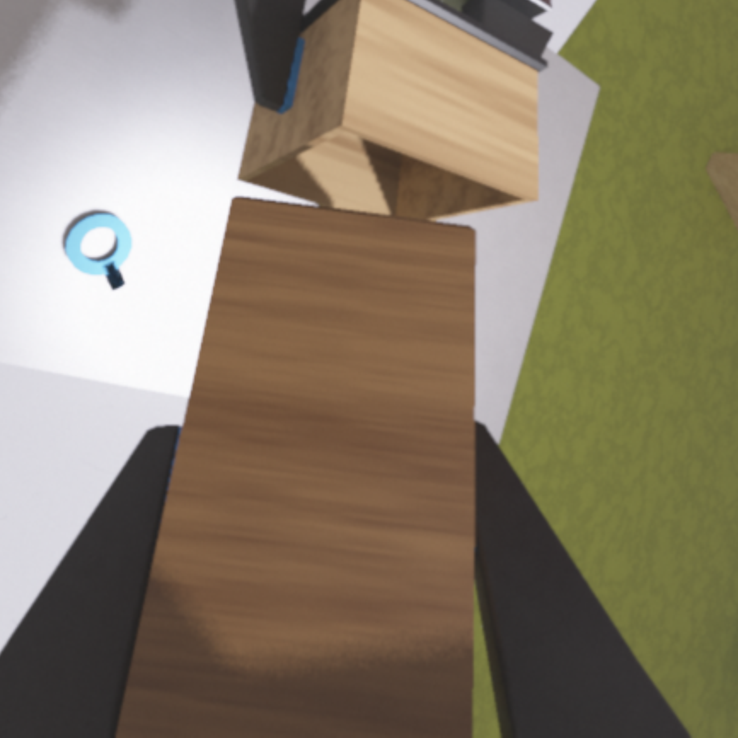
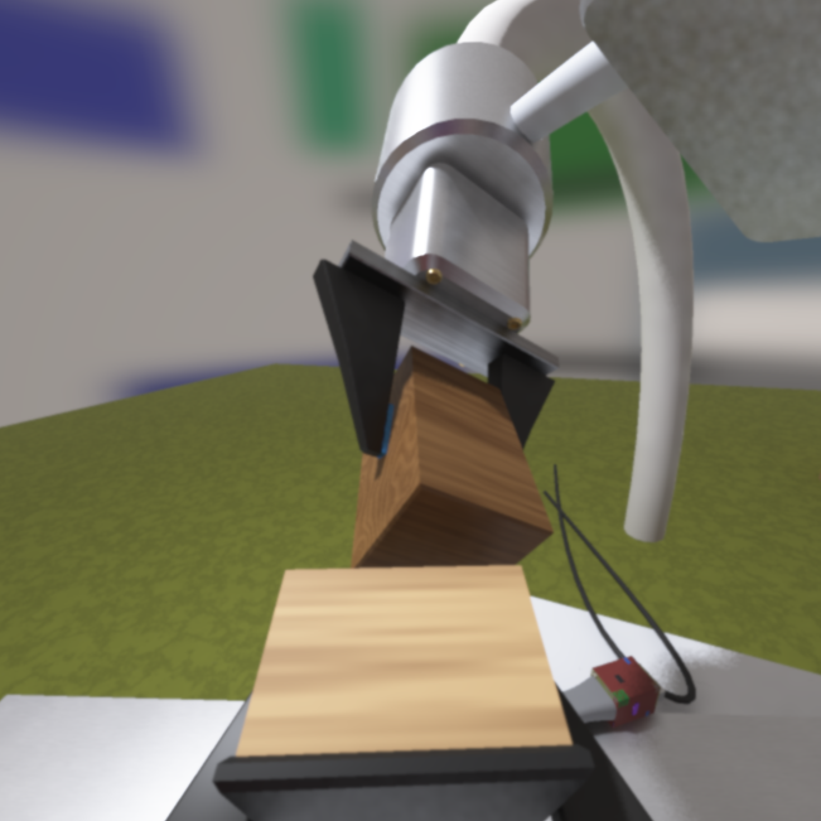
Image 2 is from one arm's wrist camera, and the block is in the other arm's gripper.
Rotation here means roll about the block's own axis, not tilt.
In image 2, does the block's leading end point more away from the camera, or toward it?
toward
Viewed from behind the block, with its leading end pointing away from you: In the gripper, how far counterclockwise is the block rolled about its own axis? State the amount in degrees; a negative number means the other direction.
-1.7
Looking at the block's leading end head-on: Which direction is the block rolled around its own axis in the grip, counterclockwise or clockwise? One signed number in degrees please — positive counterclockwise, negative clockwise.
1.7
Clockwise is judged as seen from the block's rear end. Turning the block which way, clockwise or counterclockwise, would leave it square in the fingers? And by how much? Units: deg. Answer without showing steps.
1.7 degrees counterclockwise
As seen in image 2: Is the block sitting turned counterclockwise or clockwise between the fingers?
counterclockwise
